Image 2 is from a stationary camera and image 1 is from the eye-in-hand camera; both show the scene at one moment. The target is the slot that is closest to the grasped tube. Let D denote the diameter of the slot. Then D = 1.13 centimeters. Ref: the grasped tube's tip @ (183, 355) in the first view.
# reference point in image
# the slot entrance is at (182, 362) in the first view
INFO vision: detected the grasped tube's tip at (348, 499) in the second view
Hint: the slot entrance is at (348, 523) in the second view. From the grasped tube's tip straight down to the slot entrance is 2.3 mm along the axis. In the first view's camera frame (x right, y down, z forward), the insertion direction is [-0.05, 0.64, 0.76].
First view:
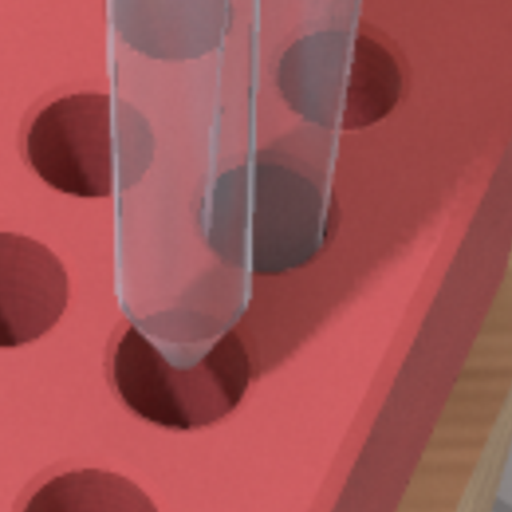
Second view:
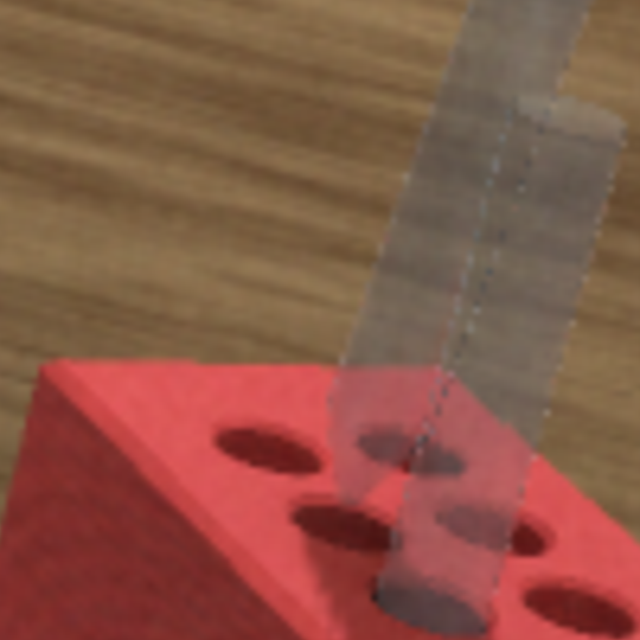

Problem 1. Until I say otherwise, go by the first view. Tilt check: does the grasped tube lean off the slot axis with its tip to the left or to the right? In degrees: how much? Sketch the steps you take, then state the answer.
Tip at (183, 355)
30 mm back along its center line: (183, 120)
If it were straight, that would be at (203, 141)
The difference has a component of 22.4 px to the left
At about 13.8 px/mm, that's 22.4 / 13.8 = 1.6 mm
Its back end leans asin(1.6 / 30) = 3° that way, so its tip points to the right
Final answer: Right, 3°
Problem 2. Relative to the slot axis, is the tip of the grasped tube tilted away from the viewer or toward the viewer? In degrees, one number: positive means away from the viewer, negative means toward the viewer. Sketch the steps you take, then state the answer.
Tip at (183, 355)
30 mm back along its center line: (183, 120)
If it were straight, that would be at (203, 141)
The difference has a component of 18.8 px away from the viewer
At about 11.23 px/mm, that's 18.8 / 11.23 = 1.7 mm
Its back end leans asin(1.7 / 30) = 3° that way, so its tip points toward the viewer
Final answer: -3
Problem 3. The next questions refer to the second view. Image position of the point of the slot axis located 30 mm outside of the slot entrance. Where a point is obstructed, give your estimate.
(422, 251)
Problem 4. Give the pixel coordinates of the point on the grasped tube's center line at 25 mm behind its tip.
(429, 277)
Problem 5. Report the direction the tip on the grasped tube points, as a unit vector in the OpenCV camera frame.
[-0.23, 0.91, 0.36]
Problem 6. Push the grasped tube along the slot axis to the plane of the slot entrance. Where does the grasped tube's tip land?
(342, 519)
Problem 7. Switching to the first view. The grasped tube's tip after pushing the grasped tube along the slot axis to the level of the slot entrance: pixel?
(181, 370)
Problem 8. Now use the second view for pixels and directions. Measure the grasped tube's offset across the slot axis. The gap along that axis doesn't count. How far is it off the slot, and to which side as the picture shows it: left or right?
0.6 mm to the left
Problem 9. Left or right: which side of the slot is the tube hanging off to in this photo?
left
